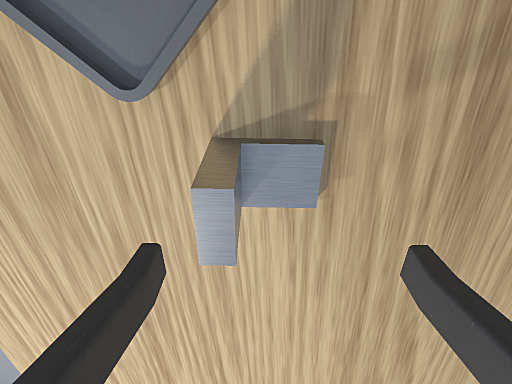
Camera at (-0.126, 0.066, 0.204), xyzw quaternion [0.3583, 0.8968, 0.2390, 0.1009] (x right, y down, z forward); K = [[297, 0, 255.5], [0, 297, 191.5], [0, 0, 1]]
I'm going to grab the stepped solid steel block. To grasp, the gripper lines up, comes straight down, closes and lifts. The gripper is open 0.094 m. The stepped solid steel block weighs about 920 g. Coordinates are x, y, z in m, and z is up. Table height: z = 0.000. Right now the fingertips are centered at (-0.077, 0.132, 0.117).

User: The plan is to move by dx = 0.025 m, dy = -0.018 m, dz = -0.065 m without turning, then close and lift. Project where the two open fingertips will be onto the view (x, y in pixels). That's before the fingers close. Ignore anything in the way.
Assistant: (144, 187) and (303, 188)

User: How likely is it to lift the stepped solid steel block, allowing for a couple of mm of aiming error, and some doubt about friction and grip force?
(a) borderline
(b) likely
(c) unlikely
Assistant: b

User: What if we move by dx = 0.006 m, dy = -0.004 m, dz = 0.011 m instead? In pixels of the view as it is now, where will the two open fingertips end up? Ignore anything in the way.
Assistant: (135, 283) and (395, 285)
